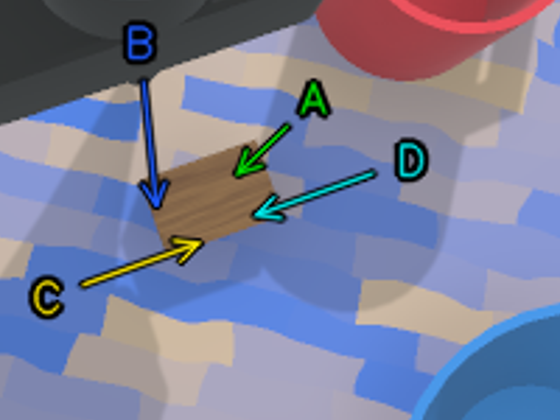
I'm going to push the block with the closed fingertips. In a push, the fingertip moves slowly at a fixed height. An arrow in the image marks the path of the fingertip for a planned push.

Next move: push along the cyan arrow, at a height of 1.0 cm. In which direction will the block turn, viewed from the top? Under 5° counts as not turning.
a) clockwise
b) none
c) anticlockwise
a
